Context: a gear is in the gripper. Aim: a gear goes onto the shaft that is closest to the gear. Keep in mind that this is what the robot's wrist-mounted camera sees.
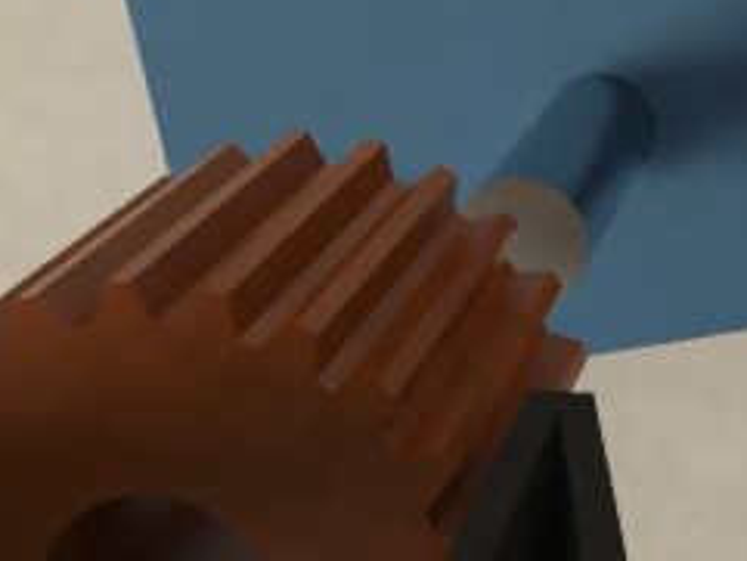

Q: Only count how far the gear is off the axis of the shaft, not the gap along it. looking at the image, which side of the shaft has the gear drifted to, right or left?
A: left

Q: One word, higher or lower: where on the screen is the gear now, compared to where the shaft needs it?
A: higher

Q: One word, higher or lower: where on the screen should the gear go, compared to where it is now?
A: lower
